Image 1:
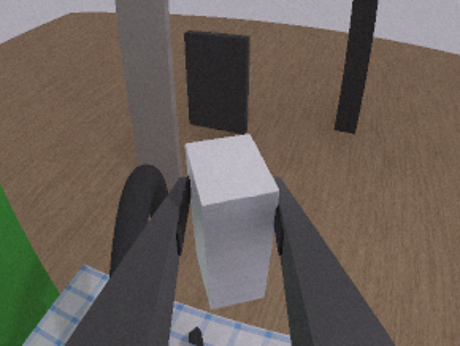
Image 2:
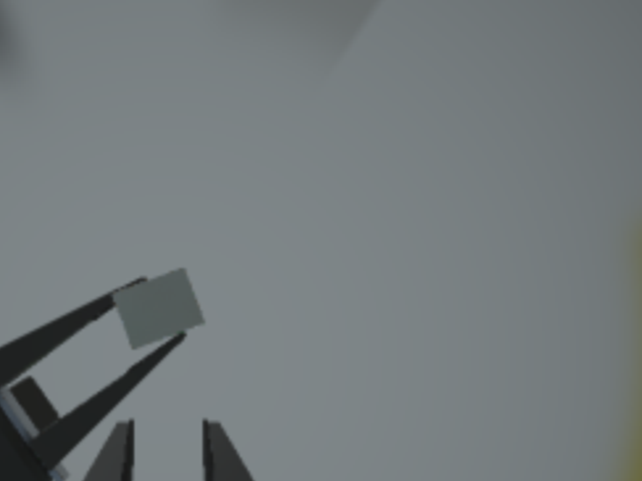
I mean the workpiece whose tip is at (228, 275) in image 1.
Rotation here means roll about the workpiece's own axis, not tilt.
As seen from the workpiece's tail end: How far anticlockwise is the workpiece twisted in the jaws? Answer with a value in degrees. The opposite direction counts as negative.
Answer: 15
